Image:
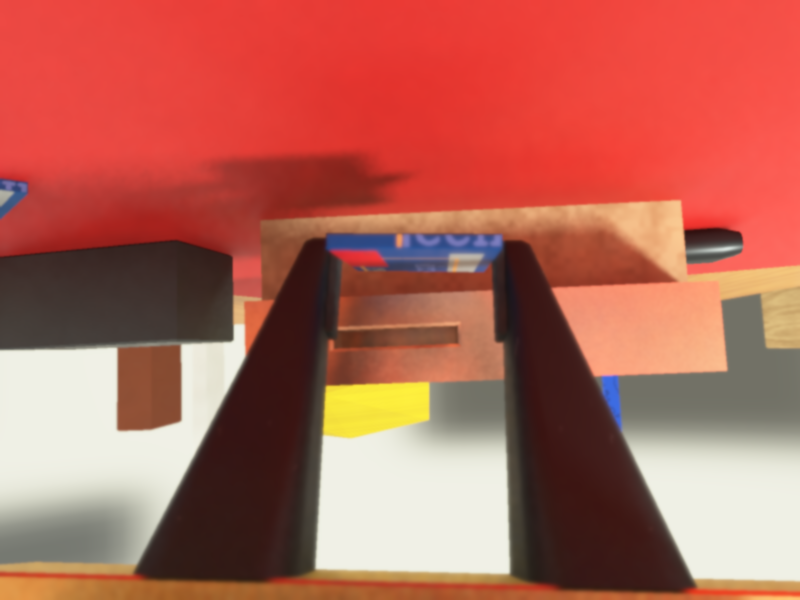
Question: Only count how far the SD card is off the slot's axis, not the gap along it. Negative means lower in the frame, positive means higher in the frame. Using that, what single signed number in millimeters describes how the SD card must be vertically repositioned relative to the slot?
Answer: -13.3 mm
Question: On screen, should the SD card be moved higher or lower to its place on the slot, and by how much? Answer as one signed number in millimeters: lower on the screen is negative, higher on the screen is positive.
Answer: -13.3 mm
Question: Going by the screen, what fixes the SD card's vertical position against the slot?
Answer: Bring it lower
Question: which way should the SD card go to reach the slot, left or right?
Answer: left
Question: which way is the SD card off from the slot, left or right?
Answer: right
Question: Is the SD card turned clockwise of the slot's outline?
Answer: Yes.
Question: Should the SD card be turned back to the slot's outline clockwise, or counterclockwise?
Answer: counterclockwise
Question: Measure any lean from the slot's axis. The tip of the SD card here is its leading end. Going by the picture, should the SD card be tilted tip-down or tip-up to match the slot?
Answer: tip-down
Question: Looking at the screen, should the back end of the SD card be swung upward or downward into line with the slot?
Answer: upward
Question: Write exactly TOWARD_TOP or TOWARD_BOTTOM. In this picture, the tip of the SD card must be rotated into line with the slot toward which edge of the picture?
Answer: TOWARD_BOTTOM
